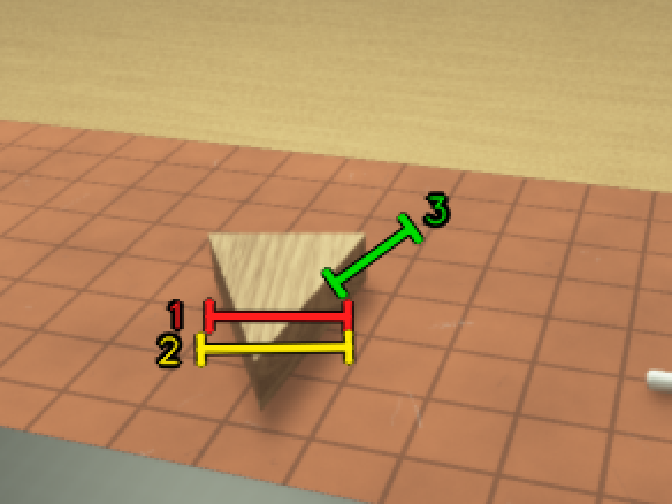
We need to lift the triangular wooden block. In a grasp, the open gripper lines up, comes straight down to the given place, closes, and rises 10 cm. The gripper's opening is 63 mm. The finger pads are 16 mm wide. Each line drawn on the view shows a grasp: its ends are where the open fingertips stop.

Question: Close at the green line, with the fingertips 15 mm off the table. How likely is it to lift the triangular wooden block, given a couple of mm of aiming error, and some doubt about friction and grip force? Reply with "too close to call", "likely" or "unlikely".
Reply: unlikely
